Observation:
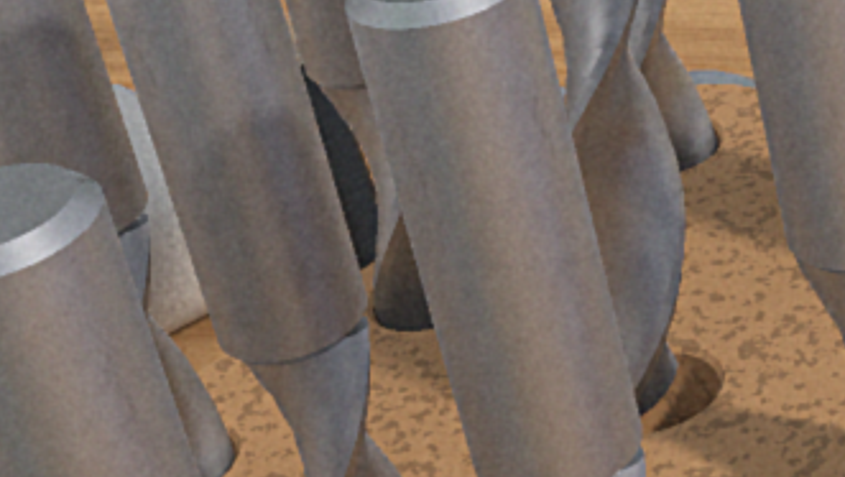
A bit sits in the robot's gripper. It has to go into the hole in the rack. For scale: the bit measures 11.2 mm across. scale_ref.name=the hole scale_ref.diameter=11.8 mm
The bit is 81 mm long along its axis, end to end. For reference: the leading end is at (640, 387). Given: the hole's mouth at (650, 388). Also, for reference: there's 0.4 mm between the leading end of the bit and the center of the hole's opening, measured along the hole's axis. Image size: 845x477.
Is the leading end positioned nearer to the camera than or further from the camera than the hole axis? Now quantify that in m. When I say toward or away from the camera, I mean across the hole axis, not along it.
0.000 m
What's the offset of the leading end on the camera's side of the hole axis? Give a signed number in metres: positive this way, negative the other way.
0.000
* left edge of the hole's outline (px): (583, 405)
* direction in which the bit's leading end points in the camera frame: [0.08, 0.89, 0.44]
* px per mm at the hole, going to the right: 11.8
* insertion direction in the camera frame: [0.17, 0.88, 0.44]
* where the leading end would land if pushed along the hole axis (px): (641, 391)
